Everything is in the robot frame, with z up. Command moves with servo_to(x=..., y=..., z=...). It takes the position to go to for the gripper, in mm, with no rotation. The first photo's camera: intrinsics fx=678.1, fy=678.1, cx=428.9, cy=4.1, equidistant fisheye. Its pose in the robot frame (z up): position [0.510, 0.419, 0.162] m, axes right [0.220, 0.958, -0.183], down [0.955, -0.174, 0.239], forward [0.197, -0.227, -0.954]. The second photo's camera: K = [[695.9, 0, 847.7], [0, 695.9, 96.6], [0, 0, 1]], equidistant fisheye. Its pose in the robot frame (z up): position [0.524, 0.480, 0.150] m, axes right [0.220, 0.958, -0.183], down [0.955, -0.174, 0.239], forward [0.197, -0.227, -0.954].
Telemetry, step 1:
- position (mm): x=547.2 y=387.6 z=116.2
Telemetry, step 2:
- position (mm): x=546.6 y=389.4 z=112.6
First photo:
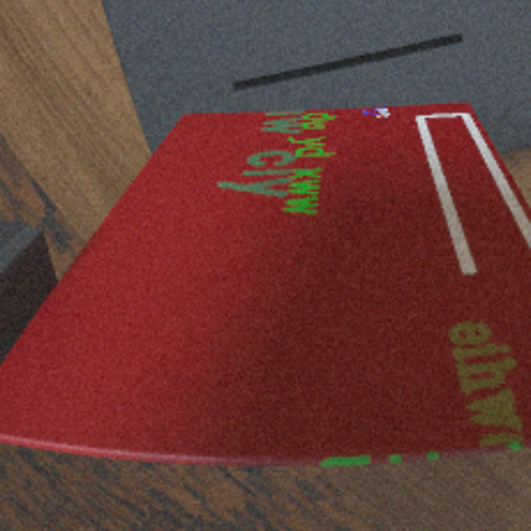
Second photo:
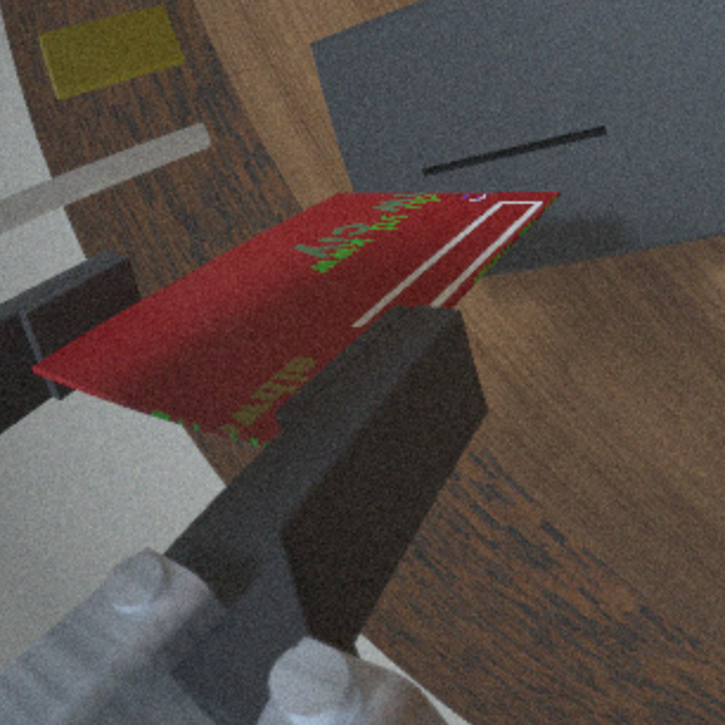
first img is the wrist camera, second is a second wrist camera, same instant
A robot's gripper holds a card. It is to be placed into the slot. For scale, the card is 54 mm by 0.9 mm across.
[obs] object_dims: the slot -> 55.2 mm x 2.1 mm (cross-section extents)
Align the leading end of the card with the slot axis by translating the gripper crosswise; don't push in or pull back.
servo_to(x=546.7, y=389.7, z=112.5)
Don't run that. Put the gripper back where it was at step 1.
servo_to(x=547.2, y=387.6, z=116.2)
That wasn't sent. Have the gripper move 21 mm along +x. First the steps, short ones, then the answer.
Now at x=546.6 y=389.4 z=112.6
Move by x=21.0 y=0.0 z=0.0
x: 546.6 + 21.0 = 567.6
y: 389.4 + 0.0 = 389.4
z: 112.6 + 0.0 = 112.6
So: servo_to(x=567.6, y=389.4, z=112.6)
